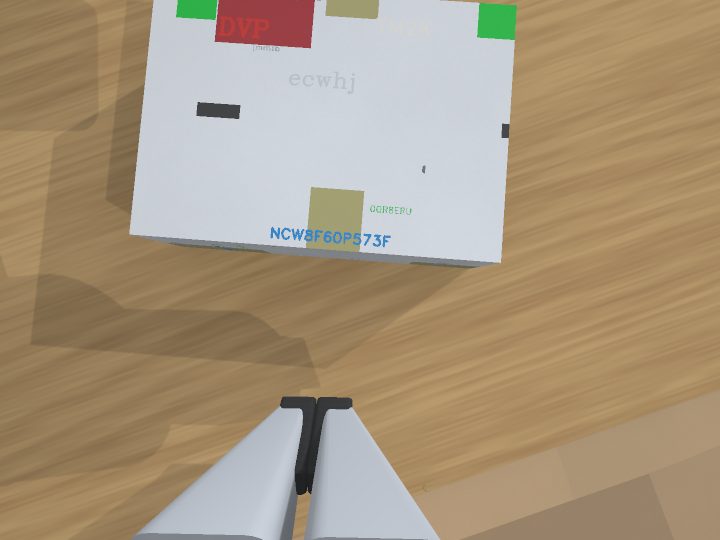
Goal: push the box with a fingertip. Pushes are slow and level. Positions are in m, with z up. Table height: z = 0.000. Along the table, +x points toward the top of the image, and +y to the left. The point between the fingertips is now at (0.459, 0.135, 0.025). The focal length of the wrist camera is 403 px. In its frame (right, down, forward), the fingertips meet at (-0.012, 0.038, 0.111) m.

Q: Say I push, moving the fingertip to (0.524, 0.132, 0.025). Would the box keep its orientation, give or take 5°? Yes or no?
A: Yes

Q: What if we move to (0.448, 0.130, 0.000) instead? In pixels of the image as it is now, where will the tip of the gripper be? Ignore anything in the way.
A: (340, 417)

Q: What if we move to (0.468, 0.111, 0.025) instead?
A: (403, 374)

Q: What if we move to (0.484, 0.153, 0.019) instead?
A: (256, 314)
